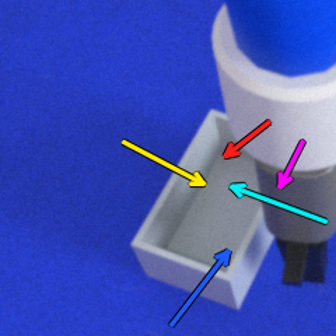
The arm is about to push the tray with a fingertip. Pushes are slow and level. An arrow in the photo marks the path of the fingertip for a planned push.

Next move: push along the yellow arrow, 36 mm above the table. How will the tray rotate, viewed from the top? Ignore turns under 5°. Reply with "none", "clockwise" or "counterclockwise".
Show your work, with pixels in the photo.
The push goes from [123, 142] to [203, 183].
In the photo, it goes mostly right.
The center of mass is at [225, 210]. Projected to the push's height, it's at [221, 195].
The push's line passes through the center of mass.
Pushing right, through the center of mass, slides it with almost no turn.
Answer: none
